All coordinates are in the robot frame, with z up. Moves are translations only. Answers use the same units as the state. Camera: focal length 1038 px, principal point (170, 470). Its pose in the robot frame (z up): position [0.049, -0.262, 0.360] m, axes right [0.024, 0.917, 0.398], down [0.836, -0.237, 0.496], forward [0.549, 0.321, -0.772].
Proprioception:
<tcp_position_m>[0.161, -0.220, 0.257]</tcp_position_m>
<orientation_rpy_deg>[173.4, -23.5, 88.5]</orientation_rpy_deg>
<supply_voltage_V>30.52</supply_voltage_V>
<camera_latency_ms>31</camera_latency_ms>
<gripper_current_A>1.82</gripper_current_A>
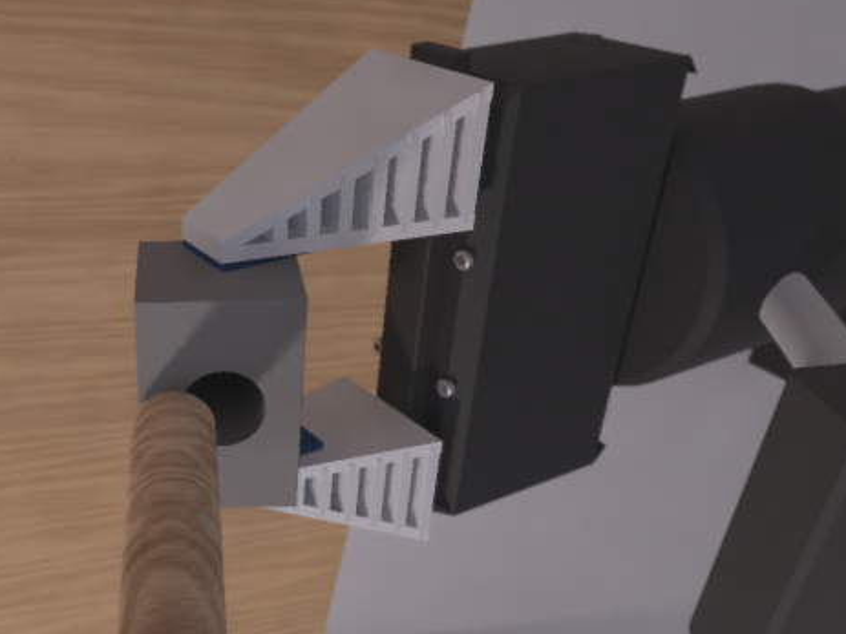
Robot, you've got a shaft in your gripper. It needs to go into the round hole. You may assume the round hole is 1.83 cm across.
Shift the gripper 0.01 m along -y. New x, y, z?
[0.161, -0.230, 0.257]
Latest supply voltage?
30.52 V
